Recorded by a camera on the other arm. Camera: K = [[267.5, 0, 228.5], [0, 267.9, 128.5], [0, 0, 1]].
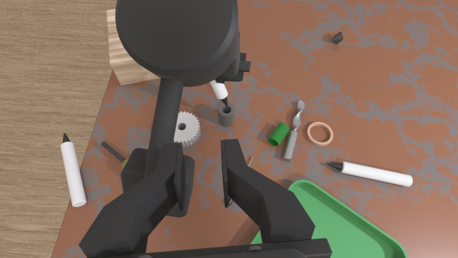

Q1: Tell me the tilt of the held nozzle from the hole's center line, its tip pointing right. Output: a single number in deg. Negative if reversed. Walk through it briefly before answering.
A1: Tip at x=227, y=105
30 mm back along its center line: x=218, y=87
If it were straight, that would be at x=227, y=90
The difference has a component of 9.0 px left
At about 0.88 px/mm, that's 9.0 / 0.88 = 10.2 mm
Its tail end leans asin(10.2 / 30) = 20° that way, so its tip points right
So: 20
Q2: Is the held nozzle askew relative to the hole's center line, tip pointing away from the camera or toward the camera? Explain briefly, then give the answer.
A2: Tip at x=227, y=105
30 mm back along its center line: x=218, y=87
If it were straight, that would be at x=227, y=90
The difference has a component of 4.6 px away from the camera
At about 0.71 px/mm, that's 4.6 / 0.71 = 6.5 mm
Its tail end leans asin(6.5 / 30) = 13° that way, so its tip points toward the camera
So: Toward
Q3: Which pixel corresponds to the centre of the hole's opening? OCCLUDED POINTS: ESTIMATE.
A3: x=226, y=109
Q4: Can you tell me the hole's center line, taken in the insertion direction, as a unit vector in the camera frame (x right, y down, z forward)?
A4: [-0.03, 0.48, 0.88]
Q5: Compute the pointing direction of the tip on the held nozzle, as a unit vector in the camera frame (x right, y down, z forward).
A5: [0.31, 0.64, 0.70]
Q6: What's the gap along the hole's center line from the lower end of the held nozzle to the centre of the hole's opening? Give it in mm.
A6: 8.7 mm
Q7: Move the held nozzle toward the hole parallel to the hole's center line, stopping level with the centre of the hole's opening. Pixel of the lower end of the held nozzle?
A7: x=226, y=109
